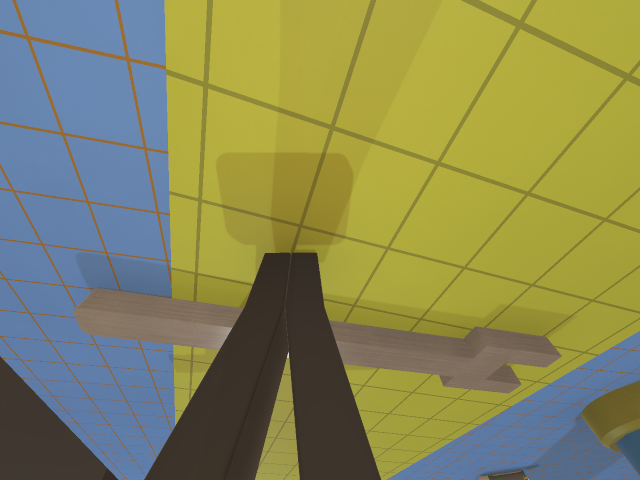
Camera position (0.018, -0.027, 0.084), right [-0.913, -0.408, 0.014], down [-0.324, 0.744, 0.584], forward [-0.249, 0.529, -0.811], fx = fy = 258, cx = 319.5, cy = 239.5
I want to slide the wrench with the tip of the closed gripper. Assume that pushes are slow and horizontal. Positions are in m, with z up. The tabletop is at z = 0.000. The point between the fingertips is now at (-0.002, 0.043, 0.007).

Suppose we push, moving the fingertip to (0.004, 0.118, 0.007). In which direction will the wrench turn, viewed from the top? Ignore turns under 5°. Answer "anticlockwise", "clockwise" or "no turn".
anticlockwise

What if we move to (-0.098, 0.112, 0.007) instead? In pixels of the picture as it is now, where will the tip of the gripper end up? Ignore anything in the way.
(394, 391)

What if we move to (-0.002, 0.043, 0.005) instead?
(292, 272)
